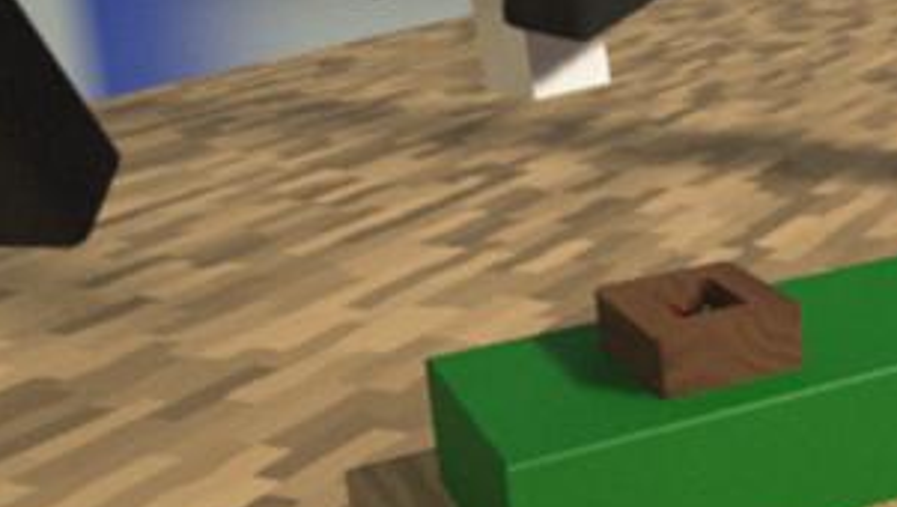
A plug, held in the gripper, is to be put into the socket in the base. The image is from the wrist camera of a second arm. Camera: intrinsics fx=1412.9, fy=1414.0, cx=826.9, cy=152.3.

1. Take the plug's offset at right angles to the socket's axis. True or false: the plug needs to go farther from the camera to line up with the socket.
True
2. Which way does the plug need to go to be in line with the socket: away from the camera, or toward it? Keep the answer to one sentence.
It needs to go away from the camera.
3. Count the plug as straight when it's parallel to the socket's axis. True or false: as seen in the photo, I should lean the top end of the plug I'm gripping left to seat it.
False
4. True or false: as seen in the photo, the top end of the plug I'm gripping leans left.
True
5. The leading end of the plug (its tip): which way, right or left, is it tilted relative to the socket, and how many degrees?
Right, 4°
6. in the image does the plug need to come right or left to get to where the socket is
right
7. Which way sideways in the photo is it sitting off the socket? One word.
left
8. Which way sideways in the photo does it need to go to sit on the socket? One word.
right
